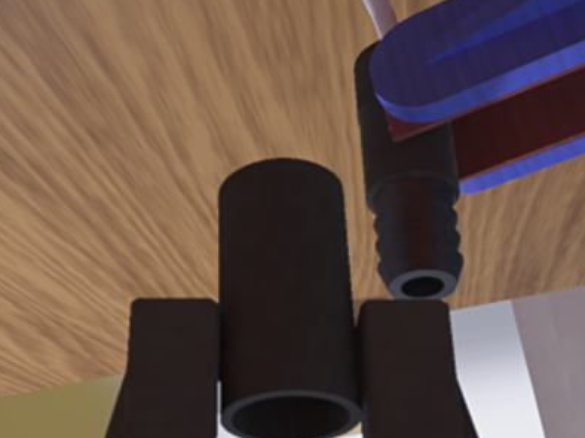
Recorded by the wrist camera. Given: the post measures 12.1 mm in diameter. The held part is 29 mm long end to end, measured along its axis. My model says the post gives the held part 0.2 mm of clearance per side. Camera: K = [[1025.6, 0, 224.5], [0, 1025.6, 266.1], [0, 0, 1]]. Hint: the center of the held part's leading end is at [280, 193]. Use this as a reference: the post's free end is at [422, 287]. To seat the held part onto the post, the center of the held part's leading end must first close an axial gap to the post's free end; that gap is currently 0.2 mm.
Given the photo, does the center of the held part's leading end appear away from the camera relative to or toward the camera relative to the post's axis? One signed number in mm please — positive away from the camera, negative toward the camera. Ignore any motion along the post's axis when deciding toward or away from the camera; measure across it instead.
-25.6
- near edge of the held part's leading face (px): [273, 156]
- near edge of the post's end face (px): [423, 270]
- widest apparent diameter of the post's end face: 69 px
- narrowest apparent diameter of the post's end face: 33 px
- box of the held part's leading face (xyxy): [218, 156, 343, 227]
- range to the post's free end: 14.4 cm
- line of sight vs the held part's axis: 55°
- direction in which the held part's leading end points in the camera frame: [-0.01, -0.86, 0.51]
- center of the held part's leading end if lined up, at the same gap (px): [422, 288]
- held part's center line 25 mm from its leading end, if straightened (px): [286, 388]
